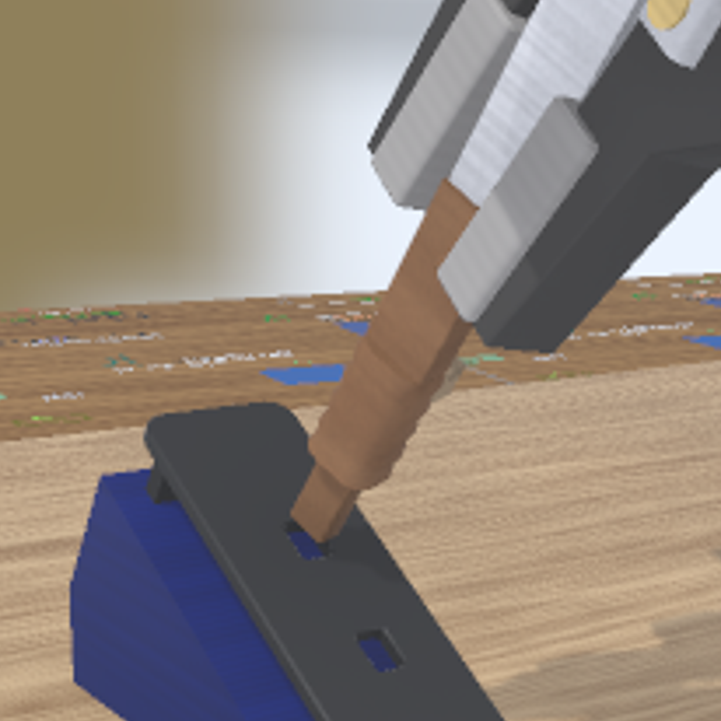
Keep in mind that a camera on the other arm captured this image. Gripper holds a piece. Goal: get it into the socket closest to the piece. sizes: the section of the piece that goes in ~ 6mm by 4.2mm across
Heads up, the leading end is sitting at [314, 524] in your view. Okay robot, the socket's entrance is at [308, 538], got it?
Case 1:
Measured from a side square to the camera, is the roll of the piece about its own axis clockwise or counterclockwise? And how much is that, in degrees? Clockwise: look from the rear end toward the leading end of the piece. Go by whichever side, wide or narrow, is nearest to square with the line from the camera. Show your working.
Across its leading end, its midline runs from [298, 508] to [329, 539]
Square to the camera, that would run from [293, 513] to [334, 535]
So it's rolled about 23° clockwise
Final answer: 23° clockwise
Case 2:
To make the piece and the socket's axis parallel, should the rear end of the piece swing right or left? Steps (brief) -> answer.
Leading end at [314, 524]
50 mm back along its center line: [480, 214]
If it were straight, that would be at [455, 197]
The difference has a component of 29.9 px right
At about 9.35 px/mm, that's 29.9 / 9.35 = 3.2 mm
Its rear end leans asin(3.2 / 50) = 4° that way, so its leading end points left
Final answer: left
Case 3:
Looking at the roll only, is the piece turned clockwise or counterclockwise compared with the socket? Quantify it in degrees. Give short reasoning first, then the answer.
Across its leading end, its midline runs from [298, 508] to [329, 539]
Matched to the socket, that would run from [303, 507] to [324, 541]
So it's rolled about 18° counterclockwise
Final answer: 18° counterclockwise
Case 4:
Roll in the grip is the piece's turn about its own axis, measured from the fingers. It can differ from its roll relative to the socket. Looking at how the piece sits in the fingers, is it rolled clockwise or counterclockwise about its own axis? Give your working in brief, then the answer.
Across its leading end, its midline runs from [298, 508] to [329, 539]
Square in the fingers, that would run from [305, 506] to [323, 541]
So it's rolled about 22° counterclockwise
Final answer: counterclockwise
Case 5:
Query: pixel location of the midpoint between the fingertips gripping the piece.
[459, 246]
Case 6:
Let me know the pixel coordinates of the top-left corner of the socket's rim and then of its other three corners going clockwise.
[282, 523], [311, 518], [334, 553], [305, 559]
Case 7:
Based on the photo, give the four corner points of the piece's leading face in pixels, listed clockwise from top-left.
[288, 514], [308, 503], [339, 534], [319, 545]
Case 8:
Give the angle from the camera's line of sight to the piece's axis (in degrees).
48
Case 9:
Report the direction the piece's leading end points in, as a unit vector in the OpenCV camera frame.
[-0.37, 0.56, 0.74]
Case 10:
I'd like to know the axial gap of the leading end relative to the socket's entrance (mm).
2.6
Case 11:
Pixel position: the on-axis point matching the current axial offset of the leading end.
[314, 524]
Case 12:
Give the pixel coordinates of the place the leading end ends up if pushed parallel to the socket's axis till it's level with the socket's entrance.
[308, 538]
